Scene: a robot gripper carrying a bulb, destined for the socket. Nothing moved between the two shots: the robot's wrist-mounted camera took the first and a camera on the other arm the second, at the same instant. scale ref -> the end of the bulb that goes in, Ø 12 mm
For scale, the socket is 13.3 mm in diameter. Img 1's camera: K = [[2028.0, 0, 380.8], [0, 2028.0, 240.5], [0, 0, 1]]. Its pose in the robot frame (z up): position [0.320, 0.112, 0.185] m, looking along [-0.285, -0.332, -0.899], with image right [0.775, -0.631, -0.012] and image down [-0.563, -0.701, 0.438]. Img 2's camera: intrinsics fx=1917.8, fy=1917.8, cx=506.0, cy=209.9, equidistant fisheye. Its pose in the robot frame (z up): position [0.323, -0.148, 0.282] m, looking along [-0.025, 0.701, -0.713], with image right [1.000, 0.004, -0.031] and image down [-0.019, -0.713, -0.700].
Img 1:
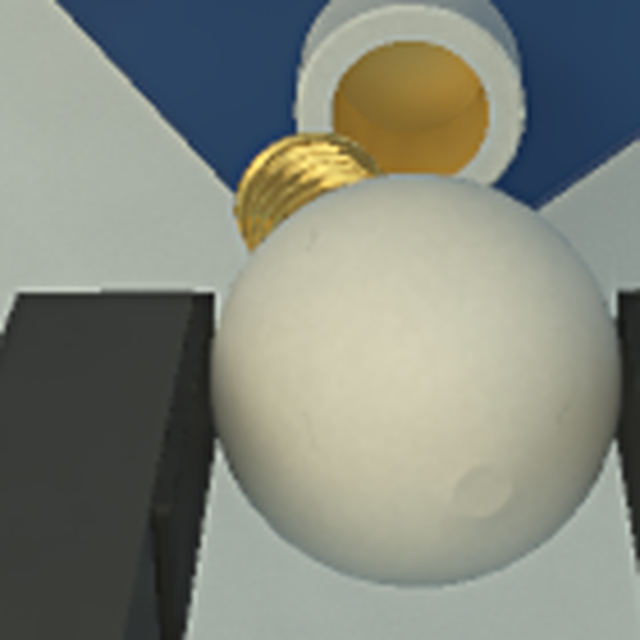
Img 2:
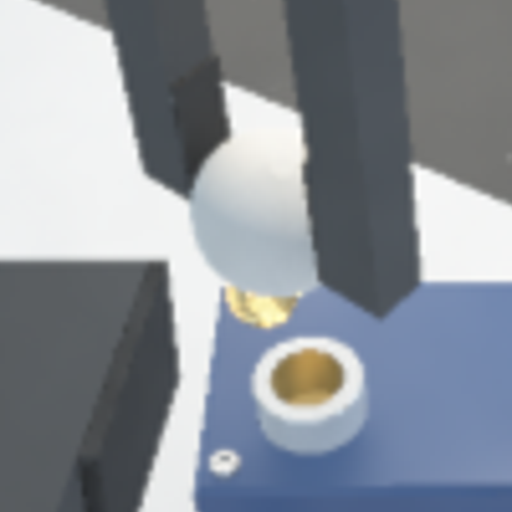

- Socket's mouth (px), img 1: [410, 115]
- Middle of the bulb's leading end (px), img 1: [307, 198]
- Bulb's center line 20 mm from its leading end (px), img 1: [382, 323]
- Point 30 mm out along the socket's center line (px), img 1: [410, 278]
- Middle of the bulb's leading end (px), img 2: [262, 297]
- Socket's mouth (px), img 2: [307, 377]
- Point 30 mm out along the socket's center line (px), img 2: [287, 259]
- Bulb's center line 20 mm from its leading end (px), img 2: [271, 237]
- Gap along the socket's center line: 15.7 mm
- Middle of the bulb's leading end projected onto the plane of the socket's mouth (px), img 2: [273, 358]
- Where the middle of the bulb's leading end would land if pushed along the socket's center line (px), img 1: [316, 119]
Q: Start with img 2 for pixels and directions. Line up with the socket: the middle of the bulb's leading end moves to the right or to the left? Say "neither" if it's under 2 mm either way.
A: Right
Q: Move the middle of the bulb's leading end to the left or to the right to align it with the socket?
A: Right
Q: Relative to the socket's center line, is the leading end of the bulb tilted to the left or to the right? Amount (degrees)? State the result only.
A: 9.5 degrees left
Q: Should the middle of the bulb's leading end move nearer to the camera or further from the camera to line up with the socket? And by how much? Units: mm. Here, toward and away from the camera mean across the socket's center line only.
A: 5.8 mm nearer
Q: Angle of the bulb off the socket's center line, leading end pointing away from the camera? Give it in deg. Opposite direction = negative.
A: 14.6
